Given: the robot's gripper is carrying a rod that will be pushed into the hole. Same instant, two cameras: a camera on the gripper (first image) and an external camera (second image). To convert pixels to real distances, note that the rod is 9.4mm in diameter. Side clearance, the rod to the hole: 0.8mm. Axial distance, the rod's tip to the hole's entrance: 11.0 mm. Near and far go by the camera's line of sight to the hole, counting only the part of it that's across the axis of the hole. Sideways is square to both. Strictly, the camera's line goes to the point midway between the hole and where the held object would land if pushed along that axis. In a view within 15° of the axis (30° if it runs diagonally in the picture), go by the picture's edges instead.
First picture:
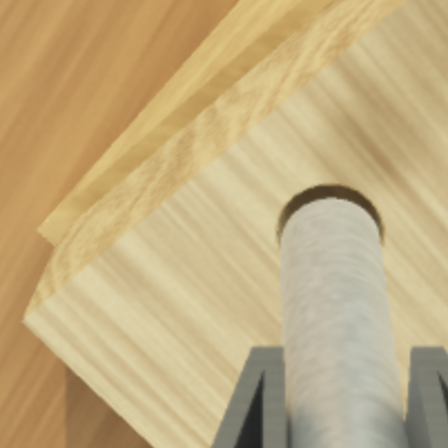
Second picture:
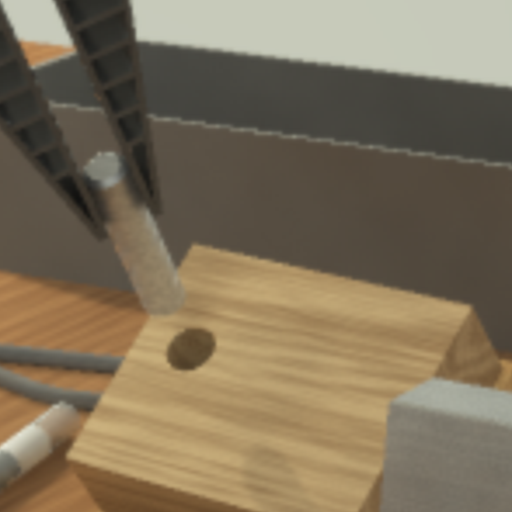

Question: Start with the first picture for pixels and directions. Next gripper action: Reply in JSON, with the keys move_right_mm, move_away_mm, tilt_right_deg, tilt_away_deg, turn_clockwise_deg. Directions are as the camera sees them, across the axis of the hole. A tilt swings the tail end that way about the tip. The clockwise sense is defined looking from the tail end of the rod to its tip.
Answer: {"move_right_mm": 0.0, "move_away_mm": 4.9, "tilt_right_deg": -5, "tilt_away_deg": -1, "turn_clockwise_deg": 0}
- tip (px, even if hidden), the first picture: (329, 238)
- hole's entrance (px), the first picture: (329, 235)
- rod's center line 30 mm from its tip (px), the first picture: (343, 414)
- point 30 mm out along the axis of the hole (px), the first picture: (315, 386)
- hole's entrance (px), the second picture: (190, 349)
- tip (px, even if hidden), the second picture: (166, 302)
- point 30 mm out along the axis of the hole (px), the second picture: (139, 265)
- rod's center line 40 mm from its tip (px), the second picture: (111, 183)
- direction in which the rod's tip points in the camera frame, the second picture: [0.31, 0.59, 0.75]
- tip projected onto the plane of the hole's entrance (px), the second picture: (184, 332)
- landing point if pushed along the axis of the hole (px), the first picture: (334, 191)
